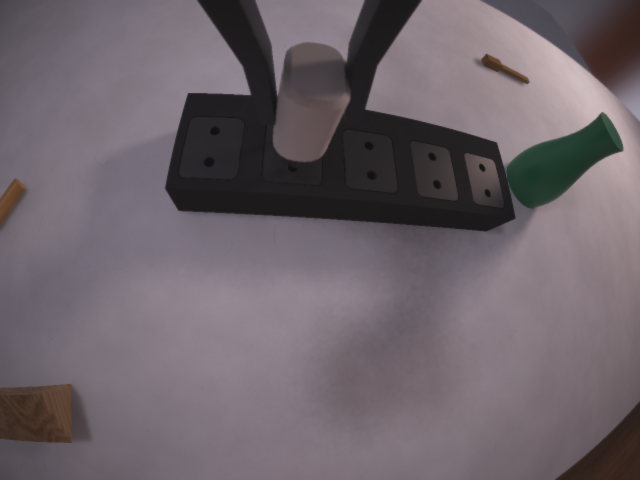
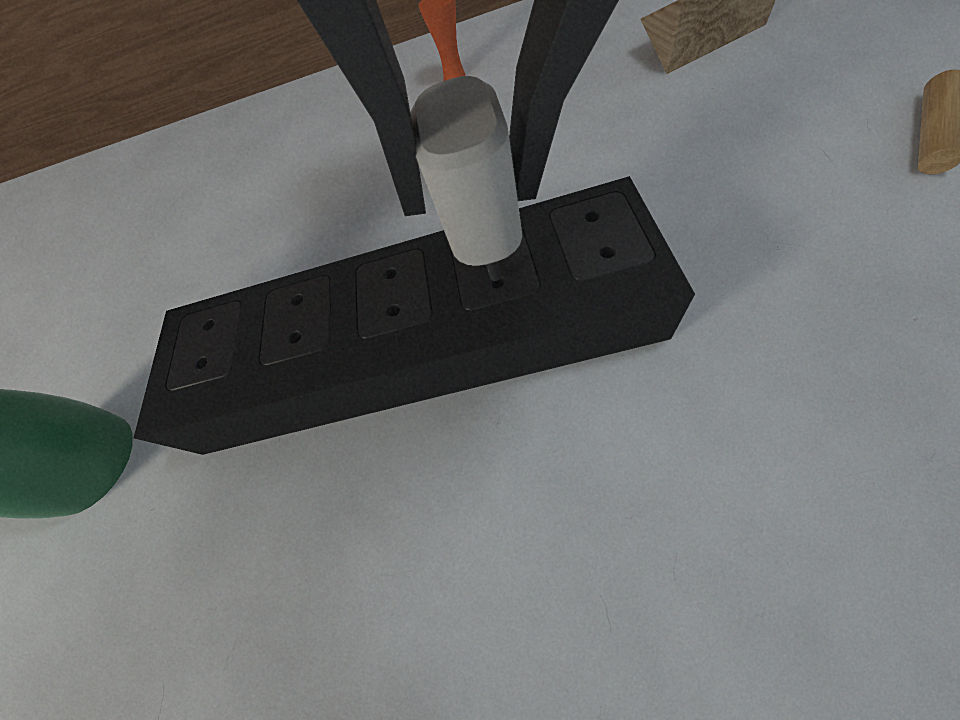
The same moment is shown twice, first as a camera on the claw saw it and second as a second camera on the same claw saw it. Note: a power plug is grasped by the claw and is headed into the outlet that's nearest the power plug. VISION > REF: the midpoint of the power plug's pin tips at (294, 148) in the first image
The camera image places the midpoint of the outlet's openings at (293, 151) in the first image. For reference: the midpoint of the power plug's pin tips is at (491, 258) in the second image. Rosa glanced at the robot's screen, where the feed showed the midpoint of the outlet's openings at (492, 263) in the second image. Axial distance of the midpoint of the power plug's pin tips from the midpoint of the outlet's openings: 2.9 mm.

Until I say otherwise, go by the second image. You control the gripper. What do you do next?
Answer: It's lined up and straight, so slide it straight in.
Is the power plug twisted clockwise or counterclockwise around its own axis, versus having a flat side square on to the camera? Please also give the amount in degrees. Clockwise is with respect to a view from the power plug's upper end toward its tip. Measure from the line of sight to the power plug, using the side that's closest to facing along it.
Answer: 0 degrees
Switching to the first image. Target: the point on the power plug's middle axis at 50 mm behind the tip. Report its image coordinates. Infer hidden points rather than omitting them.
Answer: (315, 79)
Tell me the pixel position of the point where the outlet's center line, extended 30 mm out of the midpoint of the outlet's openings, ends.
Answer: (303, 115)
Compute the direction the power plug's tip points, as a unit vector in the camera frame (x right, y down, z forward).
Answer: [-0.22, 0.26, 0.94]
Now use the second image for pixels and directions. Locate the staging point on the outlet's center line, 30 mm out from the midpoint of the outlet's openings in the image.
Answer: (477, 202)
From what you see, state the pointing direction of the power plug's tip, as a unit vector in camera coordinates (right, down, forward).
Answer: [0.20, 0.43, 0.88]
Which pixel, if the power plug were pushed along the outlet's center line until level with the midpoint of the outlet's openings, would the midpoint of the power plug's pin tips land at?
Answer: (492, 263)
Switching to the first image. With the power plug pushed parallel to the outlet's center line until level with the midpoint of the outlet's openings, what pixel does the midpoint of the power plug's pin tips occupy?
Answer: (293, 151)
